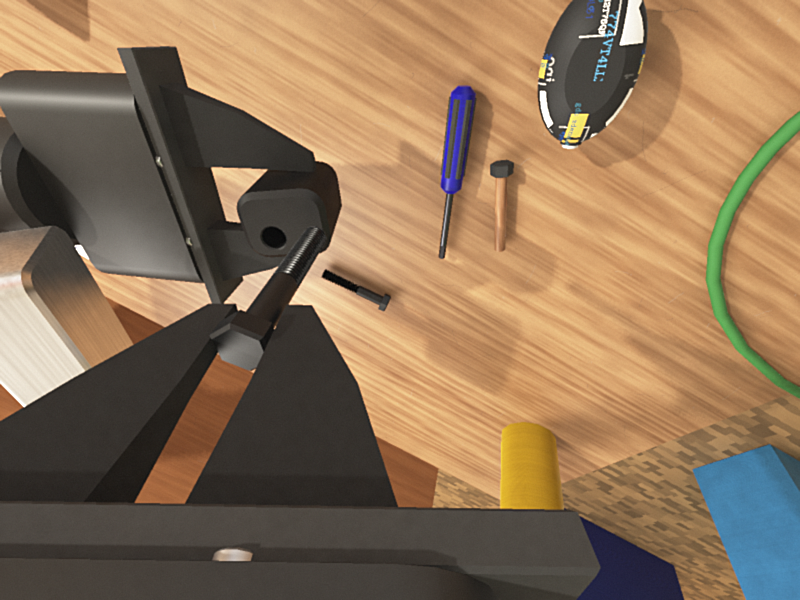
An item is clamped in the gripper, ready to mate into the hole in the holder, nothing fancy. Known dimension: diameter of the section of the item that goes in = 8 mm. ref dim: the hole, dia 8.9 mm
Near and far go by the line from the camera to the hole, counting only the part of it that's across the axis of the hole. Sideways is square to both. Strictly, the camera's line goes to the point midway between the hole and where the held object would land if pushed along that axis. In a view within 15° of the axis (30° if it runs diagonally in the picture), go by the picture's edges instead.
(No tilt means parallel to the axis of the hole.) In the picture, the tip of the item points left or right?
right
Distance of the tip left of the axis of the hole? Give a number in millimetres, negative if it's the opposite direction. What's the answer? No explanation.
-12.3
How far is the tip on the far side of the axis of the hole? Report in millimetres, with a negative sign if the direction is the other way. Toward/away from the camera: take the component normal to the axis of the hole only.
-14.3
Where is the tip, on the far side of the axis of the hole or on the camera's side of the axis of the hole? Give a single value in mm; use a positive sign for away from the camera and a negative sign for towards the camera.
-14.3
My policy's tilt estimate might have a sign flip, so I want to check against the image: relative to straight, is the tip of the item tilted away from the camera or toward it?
The tip is tilted toward the camera.
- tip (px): (315, 235)
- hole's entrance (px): (273, 238)
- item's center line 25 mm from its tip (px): (289, 275)
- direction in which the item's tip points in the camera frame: [0.13, -0.59, 0.80]
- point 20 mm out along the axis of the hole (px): (256, 266)
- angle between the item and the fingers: 8 deg
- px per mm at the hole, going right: 2.9
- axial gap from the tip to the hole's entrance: 9.0 mm
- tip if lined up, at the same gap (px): (266, 250)
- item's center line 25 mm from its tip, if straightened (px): (299, 275)
